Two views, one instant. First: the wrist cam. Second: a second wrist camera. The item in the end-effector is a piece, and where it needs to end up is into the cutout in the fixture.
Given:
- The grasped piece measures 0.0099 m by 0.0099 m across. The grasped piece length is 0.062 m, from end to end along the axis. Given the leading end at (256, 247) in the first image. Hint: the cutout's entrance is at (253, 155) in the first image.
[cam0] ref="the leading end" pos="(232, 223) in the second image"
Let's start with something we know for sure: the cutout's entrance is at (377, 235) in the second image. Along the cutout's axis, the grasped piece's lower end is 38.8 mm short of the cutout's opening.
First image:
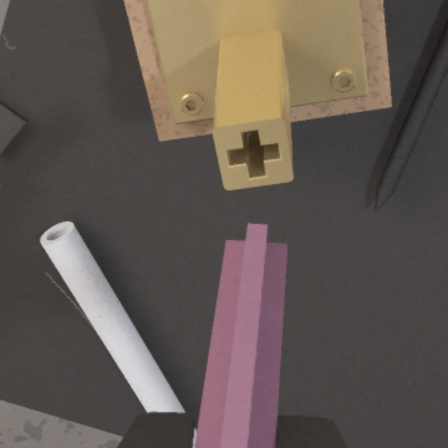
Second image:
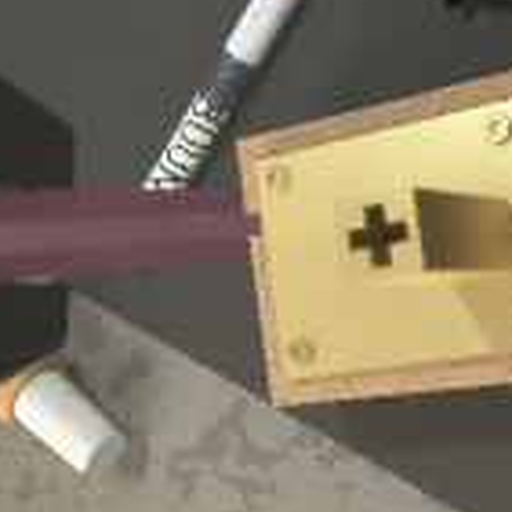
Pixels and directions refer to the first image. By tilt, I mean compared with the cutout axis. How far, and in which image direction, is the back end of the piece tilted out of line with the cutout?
3° to the left
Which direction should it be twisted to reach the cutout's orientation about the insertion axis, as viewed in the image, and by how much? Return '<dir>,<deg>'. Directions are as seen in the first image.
counterclockwise,11
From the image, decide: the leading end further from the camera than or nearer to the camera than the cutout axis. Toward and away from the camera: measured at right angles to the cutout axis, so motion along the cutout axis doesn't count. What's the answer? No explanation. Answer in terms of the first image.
nearer
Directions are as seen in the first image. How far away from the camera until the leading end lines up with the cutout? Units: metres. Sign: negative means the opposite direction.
0.0041
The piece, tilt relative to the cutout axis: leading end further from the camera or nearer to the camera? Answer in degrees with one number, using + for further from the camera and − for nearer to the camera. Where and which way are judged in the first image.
-1
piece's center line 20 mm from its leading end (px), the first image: (248, 324)
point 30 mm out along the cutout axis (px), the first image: (252, 238)
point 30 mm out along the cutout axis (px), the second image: (287, 230)
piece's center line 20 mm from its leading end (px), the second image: (152, 227)
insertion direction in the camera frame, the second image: [0.62, 0.01, 0.79]
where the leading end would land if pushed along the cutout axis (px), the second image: (354, 230)
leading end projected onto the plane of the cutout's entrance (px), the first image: (257, 136)
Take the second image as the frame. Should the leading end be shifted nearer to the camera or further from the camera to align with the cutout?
nearer
